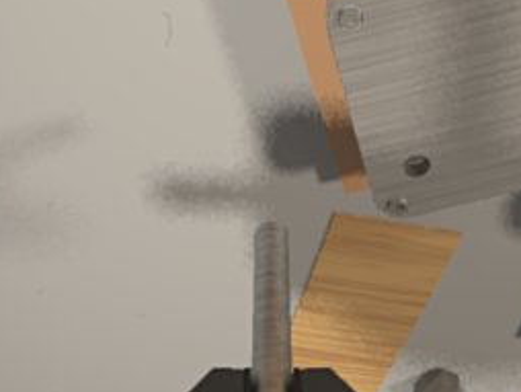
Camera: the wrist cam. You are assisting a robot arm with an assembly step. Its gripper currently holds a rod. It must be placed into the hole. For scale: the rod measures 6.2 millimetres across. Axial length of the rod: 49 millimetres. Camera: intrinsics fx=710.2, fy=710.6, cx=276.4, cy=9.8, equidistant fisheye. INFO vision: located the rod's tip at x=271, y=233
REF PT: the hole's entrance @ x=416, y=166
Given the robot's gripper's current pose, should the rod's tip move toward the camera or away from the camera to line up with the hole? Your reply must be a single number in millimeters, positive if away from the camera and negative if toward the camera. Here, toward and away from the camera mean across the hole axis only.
12

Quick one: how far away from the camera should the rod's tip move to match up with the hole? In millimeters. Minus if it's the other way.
12

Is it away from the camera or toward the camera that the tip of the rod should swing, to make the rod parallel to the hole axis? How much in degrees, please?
0.7° away

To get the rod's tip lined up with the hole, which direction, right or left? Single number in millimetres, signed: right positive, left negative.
31

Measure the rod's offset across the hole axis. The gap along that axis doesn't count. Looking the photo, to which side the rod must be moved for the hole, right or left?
Right

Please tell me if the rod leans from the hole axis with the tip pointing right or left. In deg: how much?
1.9° left

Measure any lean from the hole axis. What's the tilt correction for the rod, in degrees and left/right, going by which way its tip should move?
1.9° right
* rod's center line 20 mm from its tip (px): x=271, y=313
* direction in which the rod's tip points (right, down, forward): [-0.01, -0.41, 0.91]
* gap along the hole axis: 32 mm
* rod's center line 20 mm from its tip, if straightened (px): x=267, y=312
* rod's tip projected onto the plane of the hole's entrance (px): x=276, y=137
